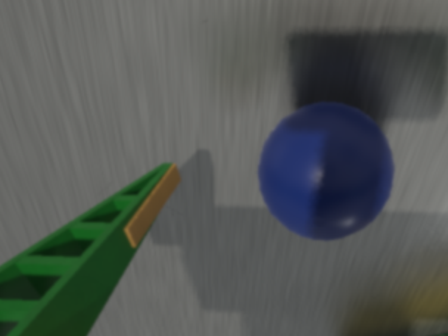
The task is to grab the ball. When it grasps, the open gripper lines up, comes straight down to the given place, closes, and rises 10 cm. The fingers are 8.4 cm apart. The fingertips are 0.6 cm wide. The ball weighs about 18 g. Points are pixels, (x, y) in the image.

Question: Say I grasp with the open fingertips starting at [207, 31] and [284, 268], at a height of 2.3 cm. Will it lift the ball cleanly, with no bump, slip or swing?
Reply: No
